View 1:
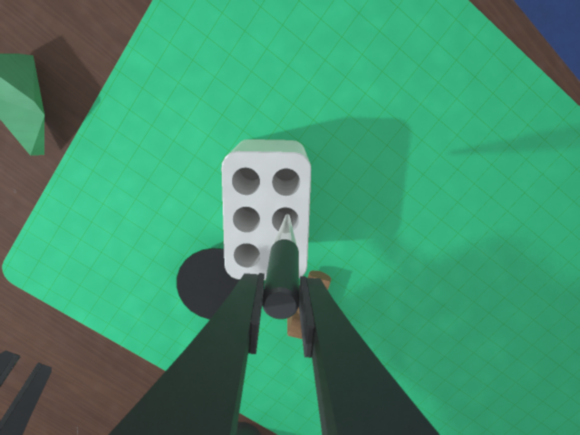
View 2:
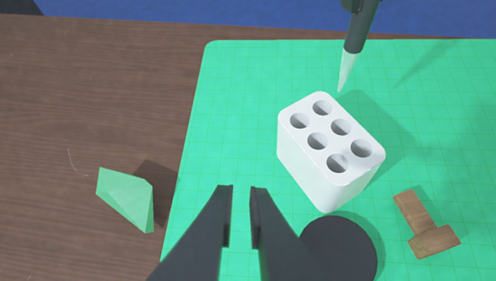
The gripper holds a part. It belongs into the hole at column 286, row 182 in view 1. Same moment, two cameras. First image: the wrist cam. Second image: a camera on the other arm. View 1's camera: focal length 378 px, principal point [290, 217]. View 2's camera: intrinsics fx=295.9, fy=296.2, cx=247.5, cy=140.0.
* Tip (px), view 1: [287, 216]
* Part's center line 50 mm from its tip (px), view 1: [284, 259]
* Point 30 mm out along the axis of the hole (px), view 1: [286, 194]
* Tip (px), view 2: [339, 91]
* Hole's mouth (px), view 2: [322, 107]
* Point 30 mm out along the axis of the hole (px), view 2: [328, 83]
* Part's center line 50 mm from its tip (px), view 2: [355, 38]
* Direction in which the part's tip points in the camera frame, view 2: [0.07, 0.47, 0.88]
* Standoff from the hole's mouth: 31.5 mm
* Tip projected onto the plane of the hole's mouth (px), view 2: [331, 116]
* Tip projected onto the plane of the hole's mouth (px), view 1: [287, 200]

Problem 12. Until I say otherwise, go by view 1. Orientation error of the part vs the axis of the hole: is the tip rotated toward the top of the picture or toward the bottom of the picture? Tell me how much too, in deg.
Up, 2.4 degrees

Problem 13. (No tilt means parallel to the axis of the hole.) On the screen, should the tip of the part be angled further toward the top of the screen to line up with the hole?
No

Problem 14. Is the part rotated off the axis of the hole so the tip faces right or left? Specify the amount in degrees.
Right, 2.0 degrees

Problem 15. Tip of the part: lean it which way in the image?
Left

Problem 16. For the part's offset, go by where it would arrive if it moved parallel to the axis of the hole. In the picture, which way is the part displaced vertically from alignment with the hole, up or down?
Down

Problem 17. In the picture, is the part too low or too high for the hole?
It's too low in the picture.

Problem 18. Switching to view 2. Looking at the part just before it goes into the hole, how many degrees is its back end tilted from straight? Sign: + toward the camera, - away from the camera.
+3.0°

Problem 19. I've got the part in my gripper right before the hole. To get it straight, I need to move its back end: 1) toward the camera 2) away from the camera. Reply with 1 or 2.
2

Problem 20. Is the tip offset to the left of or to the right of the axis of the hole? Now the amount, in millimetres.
Right, 9.2 mm

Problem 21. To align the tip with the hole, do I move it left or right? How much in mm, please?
Left, 9.2 mm

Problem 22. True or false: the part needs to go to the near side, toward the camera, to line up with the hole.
False

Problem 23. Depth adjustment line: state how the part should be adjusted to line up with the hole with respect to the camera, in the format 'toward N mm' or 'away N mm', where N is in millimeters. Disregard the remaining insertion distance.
away 6.4 mm
